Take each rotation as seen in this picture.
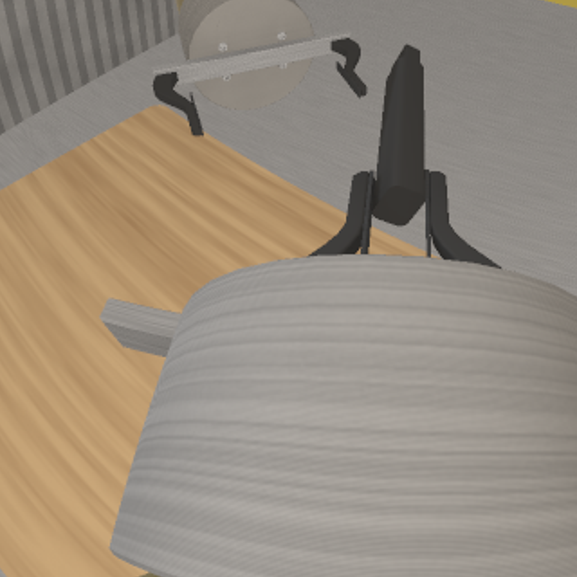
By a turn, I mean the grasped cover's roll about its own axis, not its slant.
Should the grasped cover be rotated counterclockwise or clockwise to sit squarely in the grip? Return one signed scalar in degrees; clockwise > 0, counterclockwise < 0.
-30
